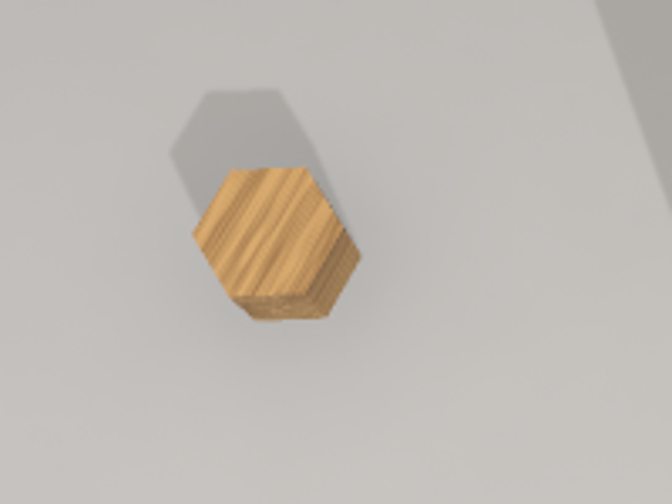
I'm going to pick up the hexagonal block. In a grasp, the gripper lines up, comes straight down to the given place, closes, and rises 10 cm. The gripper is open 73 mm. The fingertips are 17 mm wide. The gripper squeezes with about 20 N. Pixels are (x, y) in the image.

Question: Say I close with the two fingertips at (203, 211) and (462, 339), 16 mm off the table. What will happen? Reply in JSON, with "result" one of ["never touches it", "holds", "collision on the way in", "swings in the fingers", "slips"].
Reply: {"result": "holds"}
